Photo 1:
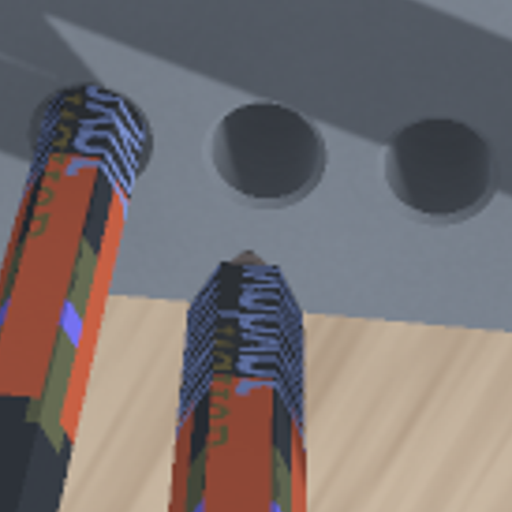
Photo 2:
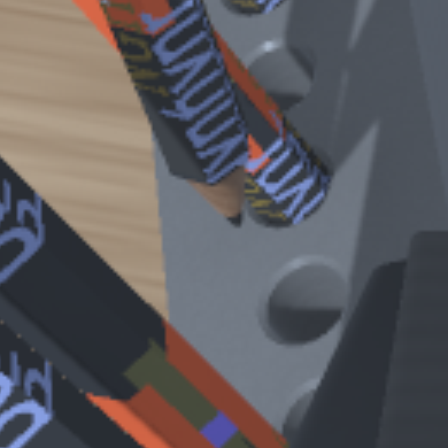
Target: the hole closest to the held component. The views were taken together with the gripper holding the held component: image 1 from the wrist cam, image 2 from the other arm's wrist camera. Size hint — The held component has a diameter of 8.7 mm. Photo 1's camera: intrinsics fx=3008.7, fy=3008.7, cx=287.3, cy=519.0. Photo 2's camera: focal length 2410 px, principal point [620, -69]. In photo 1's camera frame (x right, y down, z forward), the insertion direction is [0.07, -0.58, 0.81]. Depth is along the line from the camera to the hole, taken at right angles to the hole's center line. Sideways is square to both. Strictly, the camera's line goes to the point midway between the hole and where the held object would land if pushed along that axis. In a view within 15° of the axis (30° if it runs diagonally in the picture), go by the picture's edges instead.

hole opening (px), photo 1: [264, 155]
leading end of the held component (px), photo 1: [248, 254]
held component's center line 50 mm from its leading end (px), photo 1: [238, 485]
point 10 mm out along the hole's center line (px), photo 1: [254, 214]
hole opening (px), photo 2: [303, 300]
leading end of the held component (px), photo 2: [237, 223]
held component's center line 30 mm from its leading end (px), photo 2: [173, 57]
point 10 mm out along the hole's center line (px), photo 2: [264, 255]
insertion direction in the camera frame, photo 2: [0.30, 0.57, 0.77]
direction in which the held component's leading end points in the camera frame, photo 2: [0.06, 0.59, 0.80]
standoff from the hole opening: 16.8 mm
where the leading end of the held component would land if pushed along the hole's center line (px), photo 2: [305, 299]
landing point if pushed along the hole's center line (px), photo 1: [264, 153]
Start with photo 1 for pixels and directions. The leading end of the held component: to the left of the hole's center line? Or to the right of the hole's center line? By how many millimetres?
0.0 mm
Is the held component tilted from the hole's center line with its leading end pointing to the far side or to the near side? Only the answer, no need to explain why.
far side
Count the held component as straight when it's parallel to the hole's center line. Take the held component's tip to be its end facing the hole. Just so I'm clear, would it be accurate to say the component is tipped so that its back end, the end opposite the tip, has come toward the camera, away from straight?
Yes
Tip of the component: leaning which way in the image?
Left
